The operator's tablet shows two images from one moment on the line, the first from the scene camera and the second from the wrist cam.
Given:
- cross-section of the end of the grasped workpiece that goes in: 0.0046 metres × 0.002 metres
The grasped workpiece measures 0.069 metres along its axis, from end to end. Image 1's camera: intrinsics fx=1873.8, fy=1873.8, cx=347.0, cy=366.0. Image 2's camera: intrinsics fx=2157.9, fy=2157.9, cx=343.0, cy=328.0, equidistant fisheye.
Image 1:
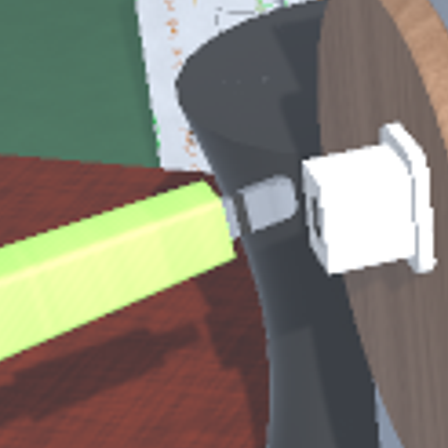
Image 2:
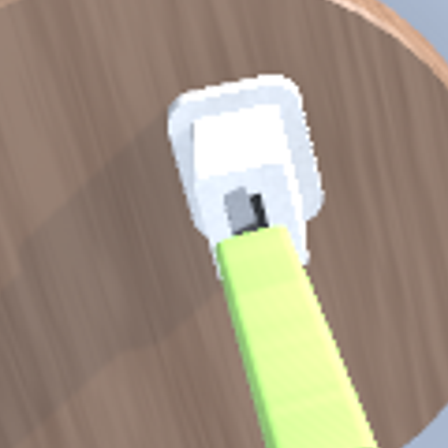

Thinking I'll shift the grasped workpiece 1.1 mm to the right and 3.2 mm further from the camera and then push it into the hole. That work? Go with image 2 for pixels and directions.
Not yet. Swing the grasped workpiece's tail end 8° to the left and 5° nearer to the camera, pivoting on its tip. Then make that move, and slide it straight in.
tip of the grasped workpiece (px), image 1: (291, 191)
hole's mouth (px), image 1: (315, 217)
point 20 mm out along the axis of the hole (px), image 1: (135, 256)
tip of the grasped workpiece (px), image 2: (236, 205)
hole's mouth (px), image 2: (251, 222)
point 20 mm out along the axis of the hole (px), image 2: (264, 364)
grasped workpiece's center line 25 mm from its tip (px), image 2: (302, 403)
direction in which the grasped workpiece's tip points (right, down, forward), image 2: [-0.23, -0.63, 0.74]
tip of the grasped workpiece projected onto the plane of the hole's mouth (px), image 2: (235, 191)
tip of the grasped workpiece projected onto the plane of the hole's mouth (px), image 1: (311, 187)
